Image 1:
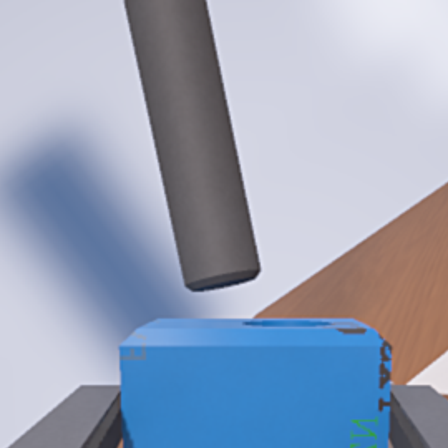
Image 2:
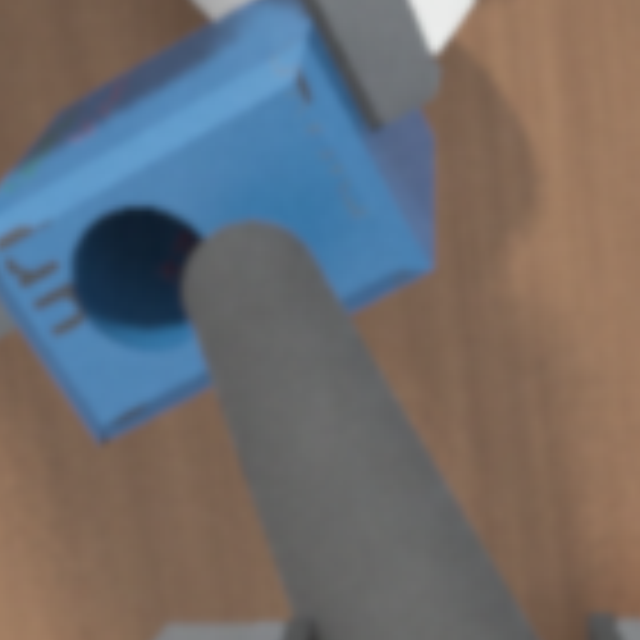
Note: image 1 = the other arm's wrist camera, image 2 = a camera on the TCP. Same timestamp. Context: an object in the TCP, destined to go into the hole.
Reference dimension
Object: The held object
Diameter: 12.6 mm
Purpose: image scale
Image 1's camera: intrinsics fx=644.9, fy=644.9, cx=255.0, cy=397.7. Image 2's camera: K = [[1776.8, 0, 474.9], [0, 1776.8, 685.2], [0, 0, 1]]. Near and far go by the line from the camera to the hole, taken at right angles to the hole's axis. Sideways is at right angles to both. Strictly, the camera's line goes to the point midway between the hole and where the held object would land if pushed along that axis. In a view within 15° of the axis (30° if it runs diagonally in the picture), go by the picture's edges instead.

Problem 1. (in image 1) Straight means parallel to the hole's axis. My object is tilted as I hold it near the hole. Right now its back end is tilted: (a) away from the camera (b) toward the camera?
a
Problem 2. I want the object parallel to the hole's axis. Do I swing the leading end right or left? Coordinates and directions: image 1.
left
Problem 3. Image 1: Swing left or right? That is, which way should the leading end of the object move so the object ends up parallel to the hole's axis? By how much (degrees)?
12° left
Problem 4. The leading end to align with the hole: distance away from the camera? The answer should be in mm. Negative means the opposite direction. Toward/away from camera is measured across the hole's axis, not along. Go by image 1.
-4
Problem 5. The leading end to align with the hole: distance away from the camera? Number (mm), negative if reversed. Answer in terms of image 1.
-4
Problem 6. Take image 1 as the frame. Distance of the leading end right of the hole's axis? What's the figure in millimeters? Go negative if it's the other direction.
-10
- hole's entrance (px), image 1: (287, 323)
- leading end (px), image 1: (224, 285)
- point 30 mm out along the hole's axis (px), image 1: (289, 118)
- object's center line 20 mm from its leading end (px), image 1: (198, 159)
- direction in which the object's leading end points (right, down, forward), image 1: [0.20, 0.98, 0.08]
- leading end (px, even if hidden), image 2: (251, 285)
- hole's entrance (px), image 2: (145, 280)
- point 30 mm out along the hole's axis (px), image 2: (91, 397)
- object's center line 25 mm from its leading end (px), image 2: (295, 381)
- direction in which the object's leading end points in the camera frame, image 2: [-0.24, -0.49, 0.84]
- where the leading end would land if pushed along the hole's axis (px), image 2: (256, 266)
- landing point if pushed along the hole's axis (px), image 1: (224, 321)
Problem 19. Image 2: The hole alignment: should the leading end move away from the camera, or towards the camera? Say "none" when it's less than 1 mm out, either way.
away
